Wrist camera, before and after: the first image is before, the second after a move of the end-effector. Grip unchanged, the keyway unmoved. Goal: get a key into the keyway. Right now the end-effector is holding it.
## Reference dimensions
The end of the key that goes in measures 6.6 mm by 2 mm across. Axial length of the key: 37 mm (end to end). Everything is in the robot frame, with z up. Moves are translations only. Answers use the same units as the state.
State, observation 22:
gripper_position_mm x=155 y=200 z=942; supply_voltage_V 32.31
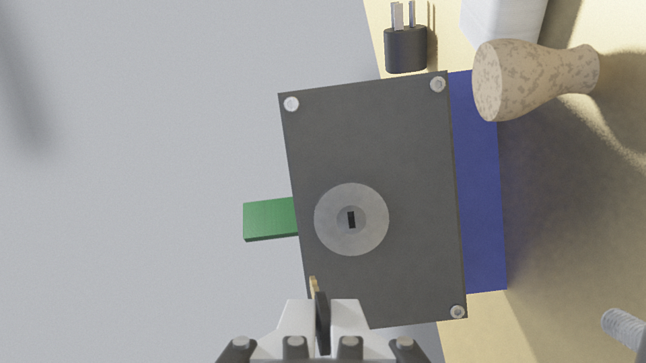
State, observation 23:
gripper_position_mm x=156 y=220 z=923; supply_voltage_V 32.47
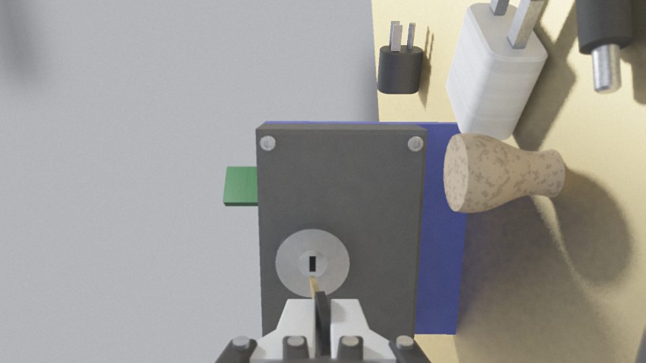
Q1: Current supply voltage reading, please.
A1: 32.47 V

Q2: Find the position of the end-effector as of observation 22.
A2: x=155 y=200 z=942

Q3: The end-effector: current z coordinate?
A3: 923 mm
